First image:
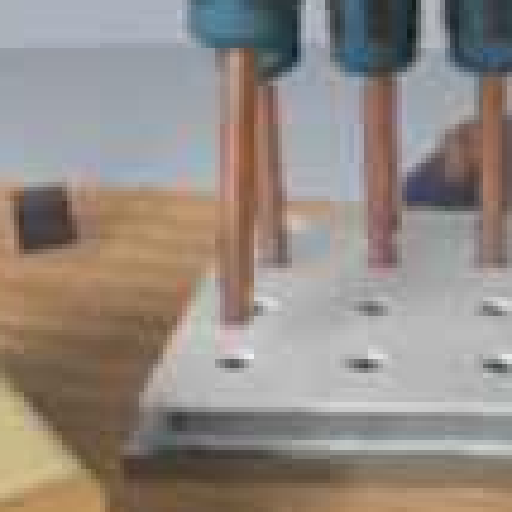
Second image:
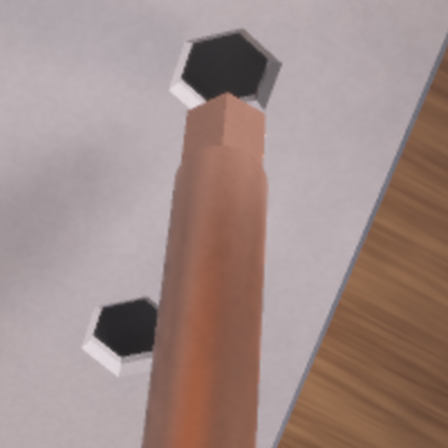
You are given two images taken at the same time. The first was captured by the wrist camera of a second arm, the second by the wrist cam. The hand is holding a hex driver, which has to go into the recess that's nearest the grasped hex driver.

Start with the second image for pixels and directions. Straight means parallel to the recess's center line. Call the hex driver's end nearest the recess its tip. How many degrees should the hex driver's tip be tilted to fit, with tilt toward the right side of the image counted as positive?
-5.6°

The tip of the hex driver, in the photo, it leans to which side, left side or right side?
right

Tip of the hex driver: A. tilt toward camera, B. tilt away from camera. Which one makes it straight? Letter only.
A

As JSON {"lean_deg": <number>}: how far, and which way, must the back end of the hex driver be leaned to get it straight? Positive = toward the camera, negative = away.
{"lean_deg": -2.8}

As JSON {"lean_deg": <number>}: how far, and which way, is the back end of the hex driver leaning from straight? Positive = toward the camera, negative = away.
{"lean_deg": 2.8}

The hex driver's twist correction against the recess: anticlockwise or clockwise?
The twist correction is clockwise.

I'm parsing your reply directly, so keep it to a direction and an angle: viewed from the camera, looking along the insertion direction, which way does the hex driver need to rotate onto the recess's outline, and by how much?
clockwise 15.3°

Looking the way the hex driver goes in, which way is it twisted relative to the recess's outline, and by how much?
Counterclockwise, 15.3°
